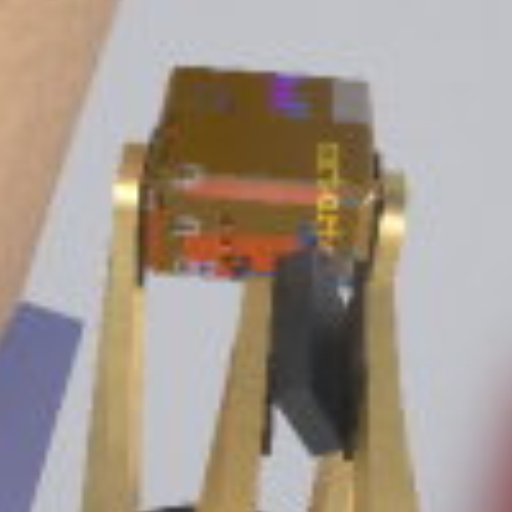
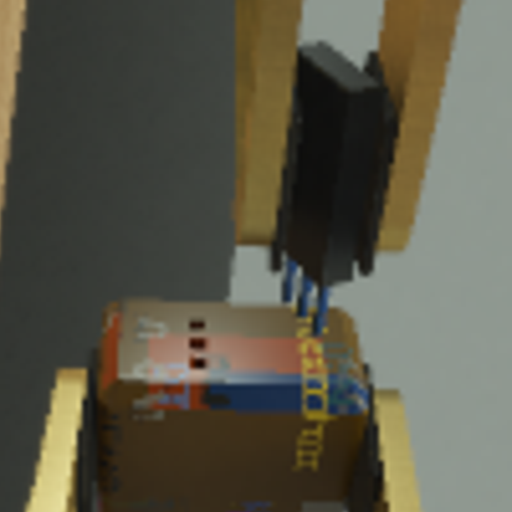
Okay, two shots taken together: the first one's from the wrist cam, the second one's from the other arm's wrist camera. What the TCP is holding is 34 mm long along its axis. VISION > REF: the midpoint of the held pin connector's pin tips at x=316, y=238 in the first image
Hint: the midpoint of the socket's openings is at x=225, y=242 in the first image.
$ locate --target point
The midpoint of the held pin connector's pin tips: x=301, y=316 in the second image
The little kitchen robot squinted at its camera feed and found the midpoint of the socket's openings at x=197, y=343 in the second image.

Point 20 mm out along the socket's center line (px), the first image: x=213, y=342
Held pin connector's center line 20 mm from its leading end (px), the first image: x=313, y=339

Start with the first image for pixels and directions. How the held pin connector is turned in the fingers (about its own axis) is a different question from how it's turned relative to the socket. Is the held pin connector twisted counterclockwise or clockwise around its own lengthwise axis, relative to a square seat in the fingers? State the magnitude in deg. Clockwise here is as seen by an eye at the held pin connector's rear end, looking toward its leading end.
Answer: Unclear from this view: probably between 8 degrees counterclockwise and 36 degrees counterclockwise. I'd look again from closer, or from another side.

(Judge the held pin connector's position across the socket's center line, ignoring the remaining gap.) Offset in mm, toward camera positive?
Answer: 3.7 mm
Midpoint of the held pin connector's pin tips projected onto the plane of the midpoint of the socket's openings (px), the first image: x=316, y=230
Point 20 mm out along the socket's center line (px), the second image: x=208, y=205

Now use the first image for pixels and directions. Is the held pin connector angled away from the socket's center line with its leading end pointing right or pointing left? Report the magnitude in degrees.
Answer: 0 degrees

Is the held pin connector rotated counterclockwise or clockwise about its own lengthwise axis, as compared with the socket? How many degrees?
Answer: Unclear from this view: somewhere between 13 degrees counterclockwise and 41 degrees counterclockwise. I'd look again from closer, or from another side.

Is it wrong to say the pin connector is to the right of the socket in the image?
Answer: No

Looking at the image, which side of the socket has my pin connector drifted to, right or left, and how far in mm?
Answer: Right, 12.6 mm
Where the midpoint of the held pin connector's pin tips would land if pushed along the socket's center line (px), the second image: x=299, y=328
